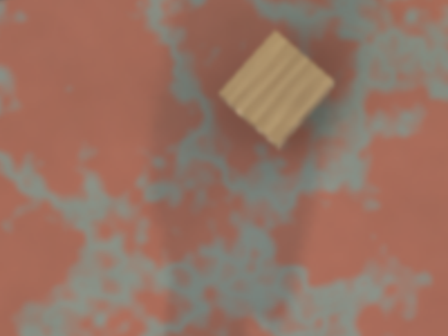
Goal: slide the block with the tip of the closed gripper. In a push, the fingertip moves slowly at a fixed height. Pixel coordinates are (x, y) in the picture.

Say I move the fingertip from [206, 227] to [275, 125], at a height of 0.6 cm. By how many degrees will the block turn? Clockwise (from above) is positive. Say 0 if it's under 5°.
-39
